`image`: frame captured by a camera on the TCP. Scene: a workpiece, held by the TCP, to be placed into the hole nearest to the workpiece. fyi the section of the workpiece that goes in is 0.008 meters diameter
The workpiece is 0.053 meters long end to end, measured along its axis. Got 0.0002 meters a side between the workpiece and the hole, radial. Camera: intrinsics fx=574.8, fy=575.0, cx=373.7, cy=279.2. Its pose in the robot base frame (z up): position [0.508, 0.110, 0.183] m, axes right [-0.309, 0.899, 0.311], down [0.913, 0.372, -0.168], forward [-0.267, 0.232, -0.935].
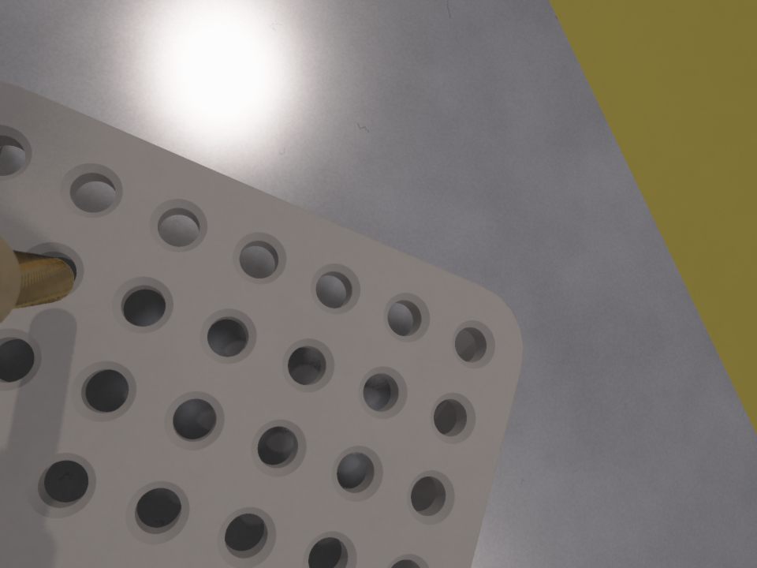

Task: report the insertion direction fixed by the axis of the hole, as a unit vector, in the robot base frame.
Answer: [0.00, 0.00, -1.00]
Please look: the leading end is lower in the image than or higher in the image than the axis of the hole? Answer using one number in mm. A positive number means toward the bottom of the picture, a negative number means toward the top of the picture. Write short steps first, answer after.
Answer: Leading end at (49, 279), hole at (51, 271)
Gap along the axis ≈ 10.4 mm
Pushed straight in, it lands at (61, 288)
Its miss has a component of 17.1 px toward the bottom of the picture
Scale that way ≈ 5.21 px/mm
Offset = 17.1 / 5.21 = 3.3 mm
Final answer: +3.3
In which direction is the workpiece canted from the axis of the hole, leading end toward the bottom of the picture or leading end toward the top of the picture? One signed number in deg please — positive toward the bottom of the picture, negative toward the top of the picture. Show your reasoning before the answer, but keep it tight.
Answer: Leading end at (49, 279)
20 mm back along its center line: (18, 279)
If it were straight, that would be at (19, 255)
The difference has a component of 23.6 px toward the bottom of the picture
At about 7.02 px/mm, that's 23.6 / 7.02 = 3.4 mm
Its back end leans asin(3.4 / 20) = 10° that way, so its leading end points toward the top of the picture
Final answer: -10
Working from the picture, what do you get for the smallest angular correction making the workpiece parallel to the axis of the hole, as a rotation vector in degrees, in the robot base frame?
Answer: [4, -9, 0]
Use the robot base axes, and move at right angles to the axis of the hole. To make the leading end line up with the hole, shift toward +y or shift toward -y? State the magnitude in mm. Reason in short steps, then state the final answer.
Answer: Move to the right ≈ -2.1 mm, along [-0.33, 0.95, 0.00]
Move toward the bottom of the picture ≈ -3.3 mm, along [0.95, 0.33, 0.00]
y: -2.1 × 0.95 + -3.3 × 0.33 = -3.1 mm
Final answer: 3.1 mm -y
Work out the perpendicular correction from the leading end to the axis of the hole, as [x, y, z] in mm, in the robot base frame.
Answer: [-2.4, -3.1, 0.0]
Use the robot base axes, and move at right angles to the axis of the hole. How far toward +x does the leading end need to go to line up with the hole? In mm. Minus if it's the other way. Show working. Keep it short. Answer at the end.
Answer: Move to the right ≈ -2.1 mm, along [-0.33, 0.95, 0.00]
Move toward the bottom of the picture ≈ -3.3 mm, along [0.95, 0.33, 0.00]
x: -2.1 × -0.33 + -3.3 × 0.95 = -2.4 mm
Final answer: -2.4
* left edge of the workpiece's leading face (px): (24, 278)
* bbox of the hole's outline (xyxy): [26, 249, 75, 292]
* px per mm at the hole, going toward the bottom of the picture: 5.2
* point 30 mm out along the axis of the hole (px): (5, 232)
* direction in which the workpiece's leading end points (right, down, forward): [-0.32, 0.00, 0.95]
